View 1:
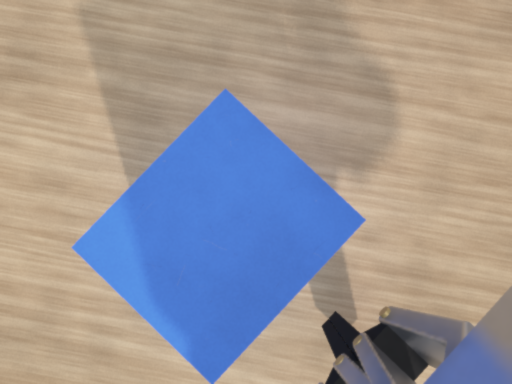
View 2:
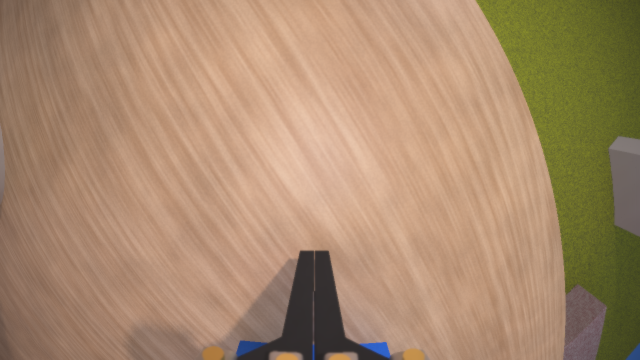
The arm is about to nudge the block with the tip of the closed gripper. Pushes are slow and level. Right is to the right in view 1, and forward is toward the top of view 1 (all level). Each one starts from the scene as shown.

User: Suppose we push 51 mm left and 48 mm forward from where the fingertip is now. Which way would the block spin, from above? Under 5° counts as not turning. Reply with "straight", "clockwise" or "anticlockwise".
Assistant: straight

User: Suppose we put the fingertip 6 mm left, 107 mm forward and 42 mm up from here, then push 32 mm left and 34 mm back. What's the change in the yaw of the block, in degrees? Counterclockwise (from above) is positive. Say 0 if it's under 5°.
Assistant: 0

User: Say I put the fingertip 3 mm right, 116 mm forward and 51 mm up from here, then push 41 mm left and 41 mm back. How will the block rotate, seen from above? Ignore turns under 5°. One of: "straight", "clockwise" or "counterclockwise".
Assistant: straight

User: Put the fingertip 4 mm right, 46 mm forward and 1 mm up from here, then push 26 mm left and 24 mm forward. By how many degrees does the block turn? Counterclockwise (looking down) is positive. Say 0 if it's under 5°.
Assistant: 20

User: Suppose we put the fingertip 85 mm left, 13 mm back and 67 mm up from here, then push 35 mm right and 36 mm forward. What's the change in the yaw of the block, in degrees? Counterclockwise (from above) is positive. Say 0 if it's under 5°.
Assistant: 14

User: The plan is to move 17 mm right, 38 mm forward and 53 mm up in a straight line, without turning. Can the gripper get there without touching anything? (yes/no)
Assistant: yes

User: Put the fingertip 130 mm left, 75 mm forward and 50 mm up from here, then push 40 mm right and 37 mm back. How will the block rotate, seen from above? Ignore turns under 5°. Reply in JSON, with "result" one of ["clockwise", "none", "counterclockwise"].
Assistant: {"result": "counterclockwise"}

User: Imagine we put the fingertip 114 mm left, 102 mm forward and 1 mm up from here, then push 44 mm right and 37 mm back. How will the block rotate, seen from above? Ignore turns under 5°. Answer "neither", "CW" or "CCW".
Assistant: neither

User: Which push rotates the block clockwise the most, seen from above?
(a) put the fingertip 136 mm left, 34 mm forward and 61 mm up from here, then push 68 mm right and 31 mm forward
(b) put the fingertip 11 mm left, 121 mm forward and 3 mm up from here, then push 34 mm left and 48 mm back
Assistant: (a)

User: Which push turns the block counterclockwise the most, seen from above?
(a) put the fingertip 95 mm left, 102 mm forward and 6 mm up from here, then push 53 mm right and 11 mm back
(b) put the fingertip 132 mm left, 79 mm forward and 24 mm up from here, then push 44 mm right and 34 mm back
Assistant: (b)
